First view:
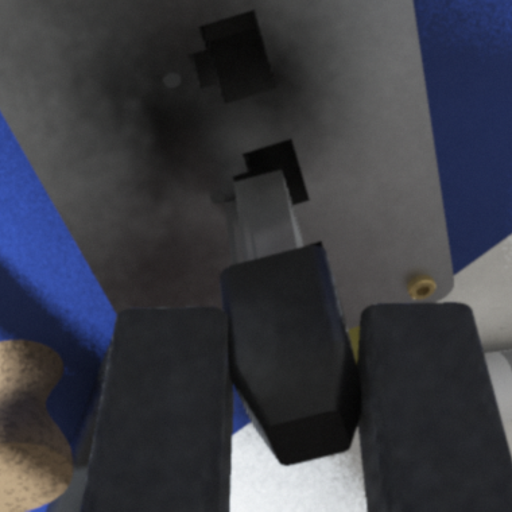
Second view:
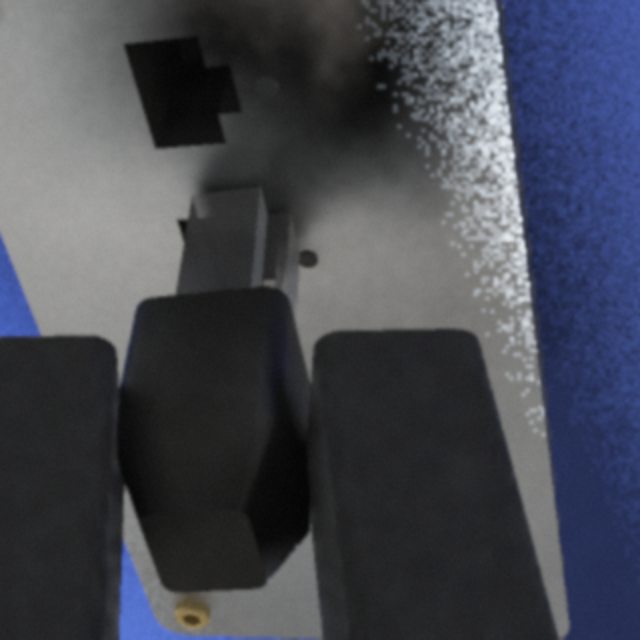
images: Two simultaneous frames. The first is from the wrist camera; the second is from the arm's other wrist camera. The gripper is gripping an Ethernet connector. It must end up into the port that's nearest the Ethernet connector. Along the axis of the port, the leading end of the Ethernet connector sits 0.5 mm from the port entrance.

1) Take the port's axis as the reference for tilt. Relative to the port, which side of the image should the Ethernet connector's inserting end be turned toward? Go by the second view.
Right
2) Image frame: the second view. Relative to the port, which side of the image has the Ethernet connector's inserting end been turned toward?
Left
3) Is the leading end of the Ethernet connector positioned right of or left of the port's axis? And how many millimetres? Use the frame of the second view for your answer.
right, 0.9 mm
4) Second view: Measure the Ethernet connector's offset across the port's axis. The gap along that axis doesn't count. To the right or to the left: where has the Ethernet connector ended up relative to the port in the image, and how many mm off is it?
To the right, 0.9 mm
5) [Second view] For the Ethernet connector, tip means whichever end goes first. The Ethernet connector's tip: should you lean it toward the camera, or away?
toward
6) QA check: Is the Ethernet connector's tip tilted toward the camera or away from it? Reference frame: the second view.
The tip is tilted 3° away from the camera.
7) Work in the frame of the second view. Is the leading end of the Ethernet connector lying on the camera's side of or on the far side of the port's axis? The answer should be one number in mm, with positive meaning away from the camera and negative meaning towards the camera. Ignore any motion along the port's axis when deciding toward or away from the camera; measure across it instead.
-4.2
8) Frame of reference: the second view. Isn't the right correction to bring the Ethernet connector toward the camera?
No
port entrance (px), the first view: (276, 177)
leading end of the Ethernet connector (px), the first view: (267, 203)
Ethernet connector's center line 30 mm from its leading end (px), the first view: (301, 397)
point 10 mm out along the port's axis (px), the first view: (292, 229)
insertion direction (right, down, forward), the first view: [-0.19, -0.59, 0.79]
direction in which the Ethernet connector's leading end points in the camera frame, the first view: [-0.13, -0.62, 0.77]
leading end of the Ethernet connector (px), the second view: (238, 236)
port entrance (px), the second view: (223, 262)
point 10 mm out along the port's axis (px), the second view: (208, 338)
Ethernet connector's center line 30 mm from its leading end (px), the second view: (210, 495)
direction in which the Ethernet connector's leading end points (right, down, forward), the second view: [0.11, -0.52, 0.85]
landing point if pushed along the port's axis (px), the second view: (239, 233)
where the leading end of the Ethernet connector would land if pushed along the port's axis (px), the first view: (266, 201)
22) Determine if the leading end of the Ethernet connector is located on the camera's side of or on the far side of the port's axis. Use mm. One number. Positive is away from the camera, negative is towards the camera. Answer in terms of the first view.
+3.7
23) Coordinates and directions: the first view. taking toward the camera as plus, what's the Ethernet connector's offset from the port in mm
-3.7 mm
